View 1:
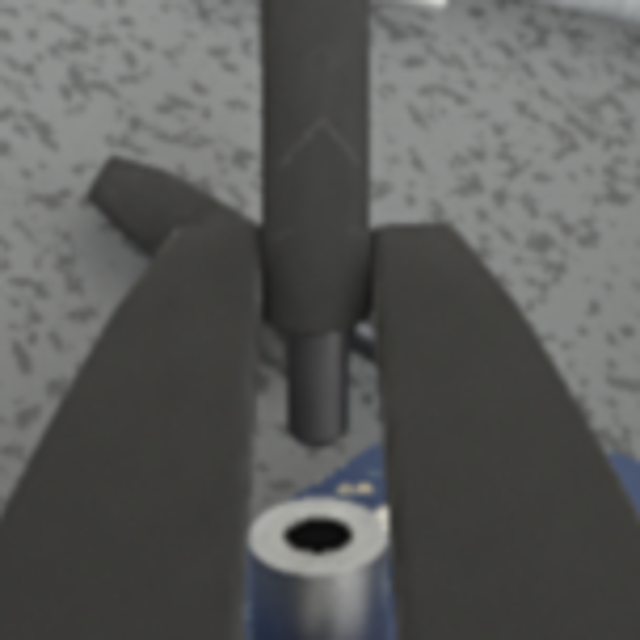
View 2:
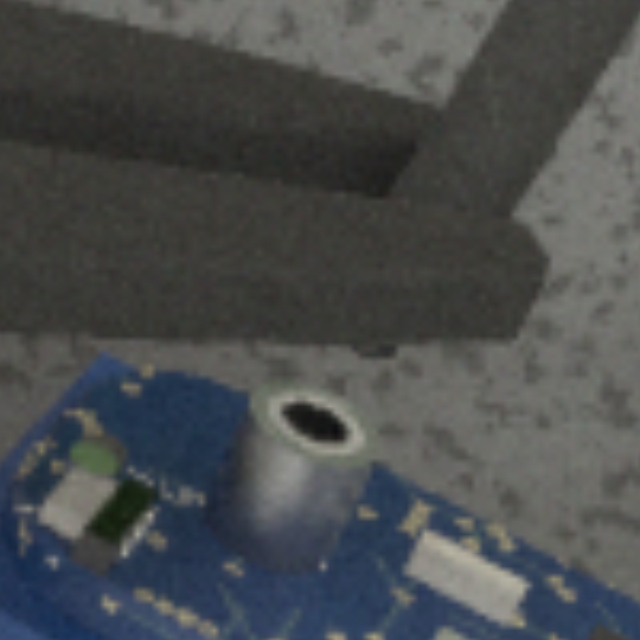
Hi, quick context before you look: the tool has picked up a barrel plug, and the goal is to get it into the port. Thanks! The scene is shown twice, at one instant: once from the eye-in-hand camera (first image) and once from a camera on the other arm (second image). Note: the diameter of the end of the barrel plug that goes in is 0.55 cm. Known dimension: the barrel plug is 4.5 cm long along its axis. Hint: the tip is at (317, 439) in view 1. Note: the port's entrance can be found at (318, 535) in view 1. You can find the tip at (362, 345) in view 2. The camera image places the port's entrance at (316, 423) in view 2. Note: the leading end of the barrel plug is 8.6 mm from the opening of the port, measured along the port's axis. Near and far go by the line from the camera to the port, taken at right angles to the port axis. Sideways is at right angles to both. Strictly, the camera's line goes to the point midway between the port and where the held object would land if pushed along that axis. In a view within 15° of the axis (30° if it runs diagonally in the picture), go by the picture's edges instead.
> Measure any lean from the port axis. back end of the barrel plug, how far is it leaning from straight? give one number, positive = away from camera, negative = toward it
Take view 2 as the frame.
+4°
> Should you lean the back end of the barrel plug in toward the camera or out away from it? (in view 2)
toward
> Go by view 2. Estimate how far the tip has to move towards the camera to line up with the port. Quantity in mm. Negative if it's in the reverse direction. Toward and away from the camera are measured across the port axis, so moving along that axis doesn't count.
0.5
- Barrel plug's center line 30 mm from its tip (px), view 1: (315, 96)
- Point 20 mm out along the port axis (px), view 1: (316, 321)
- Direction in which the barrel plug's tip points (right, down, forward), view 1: [0.01, 1.00, 0.07]
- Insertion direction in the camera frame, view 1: [0.01, 0.98, 0.19]
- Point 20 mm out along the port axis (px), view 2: (404, 235)
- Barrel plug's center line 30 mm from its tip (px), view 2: (542, 58)
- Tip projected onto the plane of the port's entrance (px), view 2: (325, 424)
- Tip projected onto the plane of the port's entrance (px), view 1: (318, 530)
